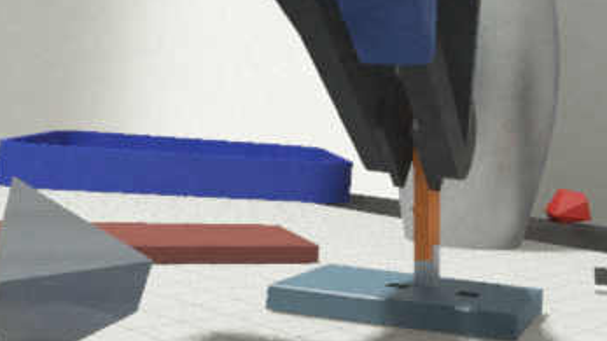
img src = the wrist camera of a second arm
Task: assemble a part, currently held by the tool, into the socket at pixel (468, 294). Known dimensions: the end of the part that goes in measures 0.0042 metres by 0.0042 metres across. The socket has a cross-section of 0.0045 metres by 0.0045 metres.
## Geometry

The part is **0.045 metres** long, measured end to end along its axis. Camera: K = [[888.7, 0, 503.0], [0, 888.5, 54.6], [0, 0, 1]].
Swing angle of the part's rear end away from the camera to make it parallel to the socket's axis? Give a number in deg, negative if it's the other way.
-6
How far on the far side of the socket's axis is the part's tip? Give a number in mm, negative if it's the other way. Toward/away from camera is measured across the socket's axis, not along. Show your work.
Tip at (427, 286), socket at (468, 294)
Gap along the axis ≈ 0.5 mm
Pushed straight in, it lands at (426, 289)
Its miss has a component of 2.3 px away from the camera
Scale that way ≈ 0.94 px/mm
Offset = 2.3 / 0.94 = 2.4 mm
=> 2.4
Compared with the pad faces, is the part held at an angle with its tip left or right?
Right
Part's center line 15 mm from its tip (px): (427, 212)
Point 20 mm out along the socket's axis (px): (476, 195)
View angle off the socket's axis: 79 degrees
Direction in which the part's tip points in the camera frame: [0.01, 0.99, -0.17]
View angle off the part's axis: 85 degrees
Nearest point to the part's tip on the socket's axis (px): (468, 291)
